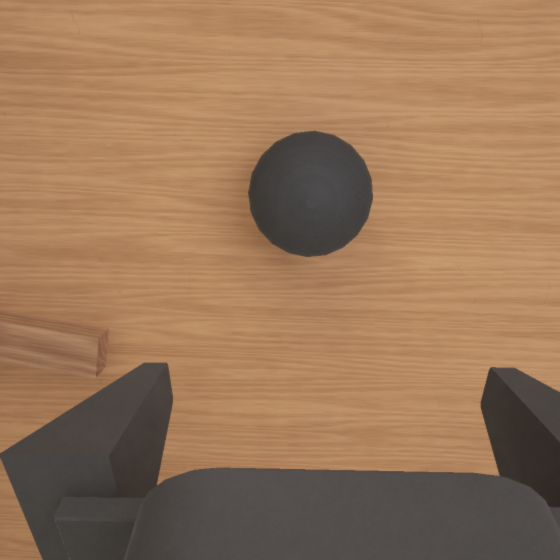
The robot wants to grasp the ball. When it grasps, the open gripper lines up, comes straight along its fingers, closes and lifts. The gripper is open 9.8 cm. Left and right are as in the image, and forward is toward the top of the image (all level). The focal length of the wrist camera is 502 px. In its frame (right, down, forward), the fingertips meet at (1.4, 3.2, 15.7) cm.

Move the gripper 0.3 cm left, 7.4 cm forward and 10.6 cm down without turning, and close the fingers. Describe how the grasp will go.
It slips out as the fingers close.

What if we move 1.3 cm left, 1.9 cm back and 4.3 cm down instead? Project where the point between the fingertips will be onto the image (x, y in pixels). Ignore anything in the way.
(286, 376)

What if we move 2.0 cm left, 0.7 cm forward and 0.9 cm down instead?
(264, 350)

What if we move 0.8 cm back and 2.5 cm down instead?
(321, 371)

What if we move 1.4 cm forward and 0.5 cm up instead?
(328, 350)

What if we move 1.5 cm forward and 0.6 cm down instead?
(326, 331)

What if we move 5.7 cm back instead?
(322, 534)

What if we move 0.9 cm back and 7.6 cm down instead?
(316, 325)

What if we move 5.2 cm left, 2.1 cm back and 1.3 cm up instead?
(153, 463)
